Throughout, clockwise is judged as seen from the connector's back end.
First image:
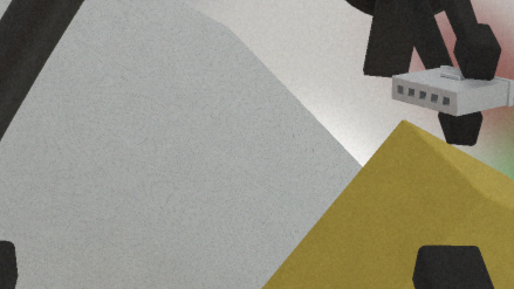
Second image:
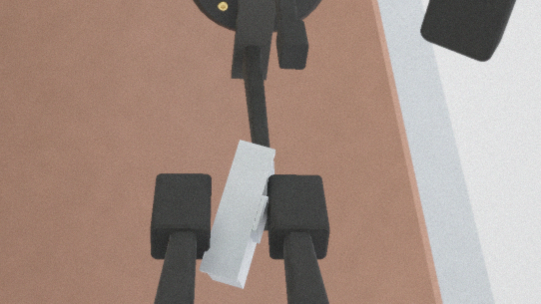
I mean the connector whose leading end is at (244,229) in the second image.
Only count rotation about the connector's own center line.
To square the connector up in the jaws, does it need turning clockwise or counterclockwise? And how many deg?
16.4° counterclockwise
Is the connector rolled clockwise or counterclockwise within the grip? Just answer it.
Clockwise
